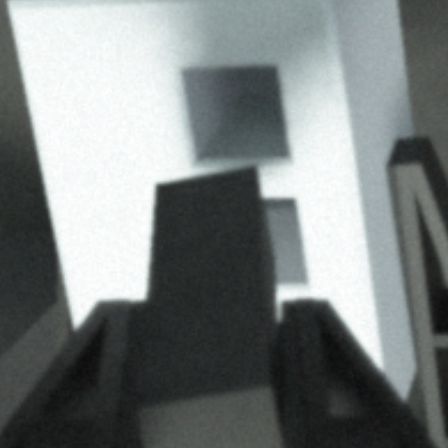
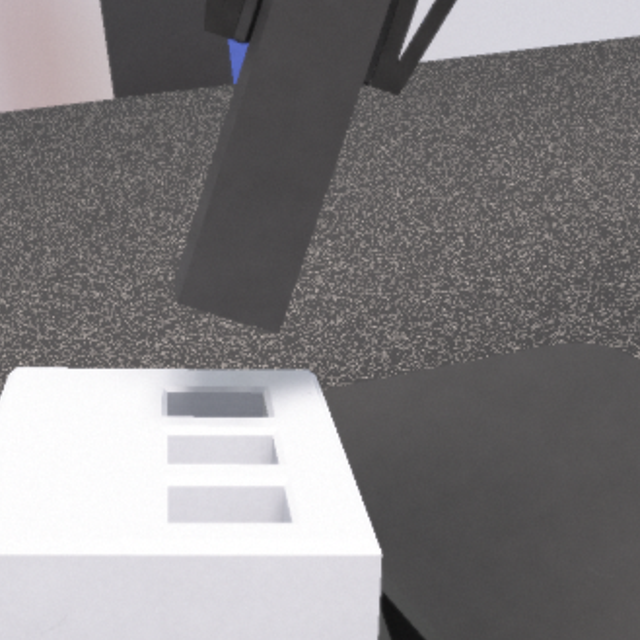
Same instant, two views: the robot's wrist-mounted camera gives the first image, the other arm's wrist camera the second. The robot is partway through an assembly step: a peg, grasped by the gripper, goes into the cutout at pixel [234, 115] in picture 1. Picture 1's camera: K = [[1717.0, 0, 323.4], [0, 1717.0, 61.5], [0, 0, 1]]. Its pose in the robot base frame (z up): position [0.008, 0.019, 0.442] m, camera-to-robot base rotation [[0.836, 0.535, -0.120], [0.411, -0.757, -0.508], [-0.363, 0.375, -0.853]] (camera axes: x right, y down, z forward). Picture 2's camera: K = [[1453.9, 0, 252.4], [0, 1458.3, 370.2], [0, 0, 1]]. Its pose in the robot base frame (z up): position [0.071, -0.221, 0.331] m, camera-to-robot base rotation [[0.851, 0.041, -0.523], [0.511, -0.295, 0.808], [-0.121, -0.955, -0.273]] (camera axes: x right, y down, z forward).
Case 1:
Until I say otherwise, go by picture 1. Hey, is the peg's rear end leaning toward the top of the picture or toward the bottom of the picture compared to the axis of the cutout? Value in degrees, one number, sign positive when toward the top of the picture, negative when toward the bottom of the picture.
+2
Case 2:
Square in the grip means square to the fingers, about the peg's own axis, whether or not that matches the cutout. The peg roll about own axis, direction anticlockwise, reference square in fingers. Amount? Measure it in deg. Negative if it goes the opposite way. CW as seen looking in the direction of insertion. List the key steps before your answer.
Across its tip, its midline runs from (164, 229) to (266, 211)
Square in the fingers, that would run from (163, 220) to (267, 220)
So it's rolled about 10° anticlockwise
So: +10
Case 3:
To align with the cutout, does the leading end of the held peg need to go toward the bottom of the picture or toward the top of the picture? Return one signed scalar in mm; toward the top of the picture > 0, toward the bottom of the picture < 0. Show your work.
Tip at (215, 220), cutout at (234, 115)
Gap along the axis ≈ 12.6 mm
Pushed straight in, it lands at (246, 170)
Its miss has a component of 53.7 px toward the bottom of the picture
Scale that way ≈ 7.99 px/mm
Offset = 53.7 / 7.99 = 6.7 mm
So: +6.7
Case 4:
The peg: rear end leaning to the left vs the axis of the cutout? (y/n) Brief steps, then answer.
Tip at (215, 220)
30 mm back along its center line: (215, 361)
If it were straight, that would be at (122, 368)
The difference has a component of 89.4 px to the right
At about 10.52 px/mm, that's 89.4 / 10.52 = 8.5 mm
Its rear end leans asin(8.5 / 30) = 16° that way, so its tip points to the left
So: no
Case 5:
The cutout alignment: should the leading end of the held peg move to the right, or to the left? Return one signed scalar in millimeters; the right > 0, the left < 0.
-1.3
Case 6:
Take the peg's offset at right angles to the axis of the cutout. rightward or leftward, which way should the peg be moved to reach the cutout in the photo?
leftward
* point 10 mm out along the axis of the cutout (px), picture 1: (208, 152)
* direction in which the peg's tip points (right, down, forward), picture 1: [-0.06, -0.34, 0.94]
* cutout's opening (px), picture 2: (216, 401)
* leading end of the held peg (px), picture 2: (224, 306)
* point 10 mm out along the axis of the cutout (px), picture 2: (218, 316)
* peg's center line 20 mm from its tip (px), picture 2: (282, 128)
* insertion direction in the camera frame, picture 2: [-0.02, 0.96, 0.26]
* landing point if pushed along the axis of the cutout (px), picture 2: (222, 418)
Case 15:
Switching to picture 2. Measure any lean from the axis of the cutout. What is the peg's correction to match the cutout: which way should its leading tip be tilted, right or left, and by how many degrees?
Right, 17 degrees
